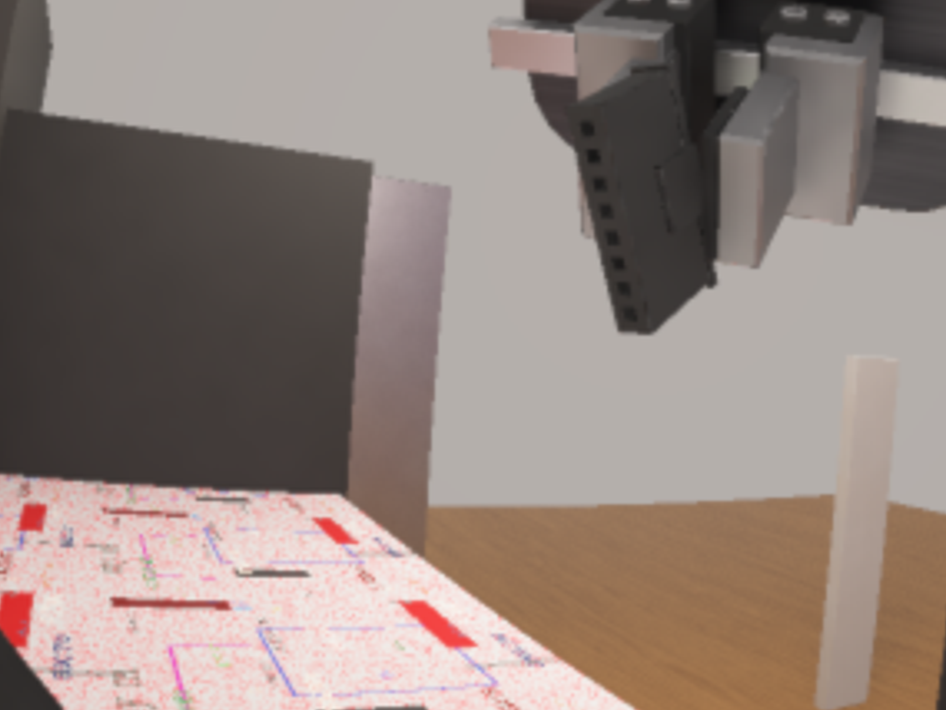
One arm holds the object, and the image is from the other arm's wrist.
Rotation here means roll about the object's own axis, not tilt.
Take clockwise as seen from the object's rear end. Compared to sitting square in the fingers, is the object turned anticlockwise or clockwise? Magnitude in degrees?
Clockwise, 14°
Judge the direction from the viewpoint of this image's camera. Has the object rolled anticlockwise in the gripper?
Yes
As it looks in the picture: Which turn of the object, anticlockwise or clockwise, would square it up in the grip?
Clockwise
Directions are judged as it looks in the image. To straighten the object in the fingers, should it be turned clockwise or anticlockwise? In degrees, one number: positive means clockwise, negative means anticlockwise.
14
